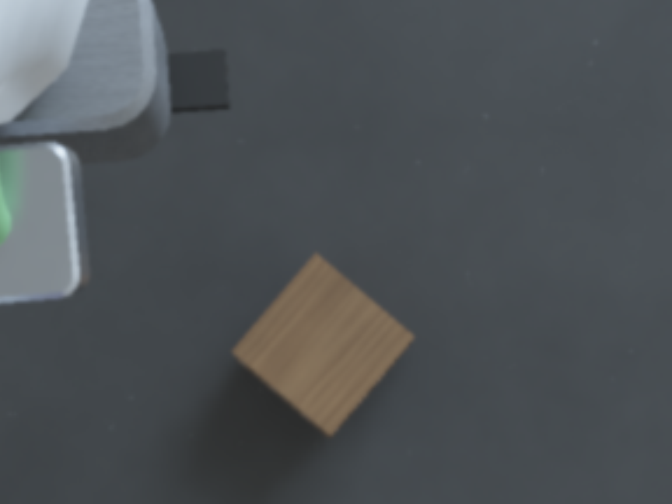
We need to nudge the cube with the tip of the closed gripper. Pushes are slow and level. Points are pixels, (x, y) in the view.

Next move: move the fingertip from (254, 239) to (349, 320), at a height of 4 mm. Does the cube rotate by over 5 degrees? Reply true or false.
true
